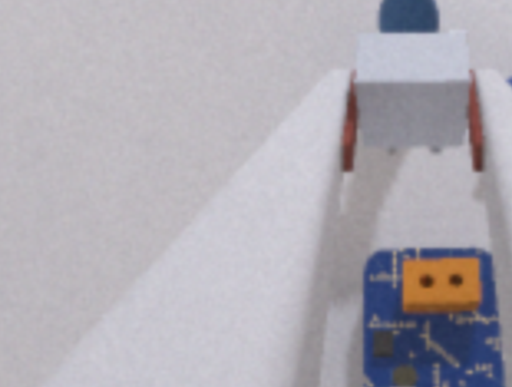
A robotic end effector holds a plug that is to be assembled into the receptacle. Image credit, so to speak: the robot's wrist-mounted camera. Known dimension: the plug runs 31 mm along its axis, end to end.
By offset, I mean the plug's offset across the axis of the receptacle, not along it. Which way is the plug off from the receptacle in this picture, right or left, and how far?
Left, 7 mm
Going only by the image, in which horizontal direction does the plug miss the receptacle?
Leftward
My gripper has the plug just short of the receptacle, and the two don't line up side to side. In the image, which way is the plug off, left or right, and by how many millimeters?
Left, 7 mm
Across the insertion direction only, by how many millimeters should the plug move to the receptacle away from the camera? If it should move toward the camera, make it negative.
+2 mm
